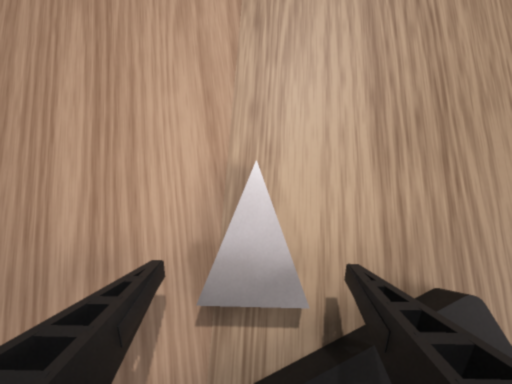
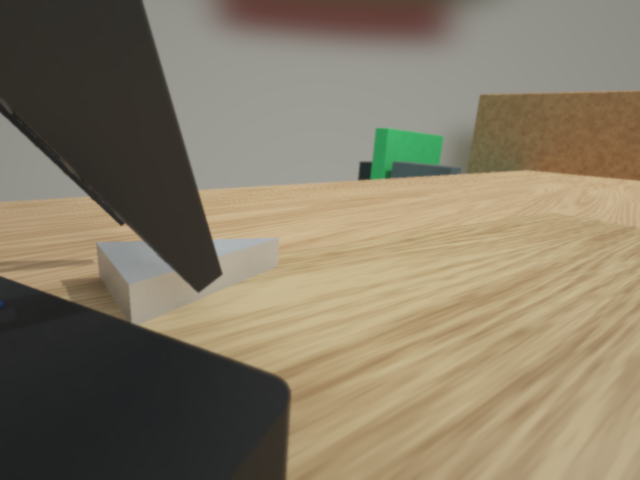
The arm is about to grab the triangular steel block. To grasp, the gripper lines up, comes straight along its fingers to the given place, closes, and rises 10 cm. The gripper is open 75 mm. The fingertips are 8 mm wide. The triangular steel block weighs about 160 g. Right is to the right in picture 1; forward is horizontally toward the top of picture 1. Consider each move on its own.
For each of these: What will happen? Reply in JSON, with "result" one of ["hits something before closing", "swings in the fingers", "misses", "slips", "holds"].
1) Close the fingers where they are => {"result": "misses"}
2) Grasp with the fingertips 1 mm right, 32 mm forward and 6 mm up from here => {"result": "misses"}
